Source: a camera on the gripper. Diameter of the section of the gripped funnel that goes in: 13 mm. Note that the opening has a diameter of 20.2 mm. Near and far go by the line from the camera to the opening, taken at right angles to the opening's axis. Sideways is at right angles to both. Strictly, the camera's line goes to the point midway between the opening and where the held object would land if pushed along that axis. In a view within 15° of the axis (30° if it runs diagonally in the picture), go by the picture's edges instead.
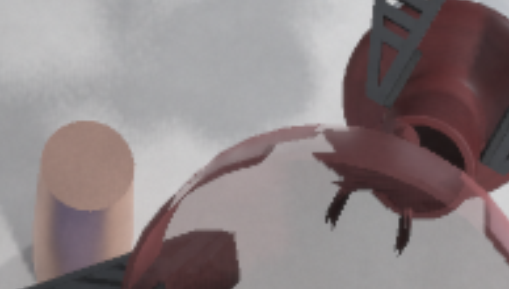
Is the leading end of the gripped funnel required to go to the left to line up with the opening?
no

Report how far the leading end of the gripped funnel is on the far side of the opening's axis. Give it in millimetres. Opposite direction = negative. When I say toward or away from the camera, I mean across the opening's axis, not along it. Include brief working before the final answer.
Tip at (394, 145), opening at (418, 169)
Gap along the axis ≈ 6.8 mm
Pushed straight in, it lands at (400, 133)
Its miss has a component of 25.4 px nearer to the camera
Scale that way ≈ 4.4 px/mm
Offset = 25.4 / 4.4 = 5.8 mm
=> -5.8

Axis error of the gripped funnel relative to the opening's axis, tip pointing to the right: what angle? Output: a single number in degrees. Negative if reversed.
-3

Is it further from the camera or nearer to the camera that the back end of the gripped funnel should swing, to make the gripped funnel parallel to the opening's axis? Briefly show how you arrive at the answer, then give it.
If it were straight, the gripped funnel would be seen about 24° from end-on
It's seen about 18° from end-on
Its back end leans 24 - 18 = 6° nearer to the camera, so its tip points further from the camera
=> further

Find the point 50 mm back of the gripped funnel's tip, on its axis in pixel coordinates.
(360, 249)

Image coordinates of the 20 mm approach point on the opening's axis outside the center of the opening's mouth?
(402, 210)

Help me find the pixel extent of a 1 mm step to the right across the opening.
4.8

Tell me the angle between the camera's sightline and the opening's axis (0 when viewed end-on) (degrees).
24 deg

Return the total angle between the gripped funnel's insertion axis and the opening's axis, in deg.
7 deg
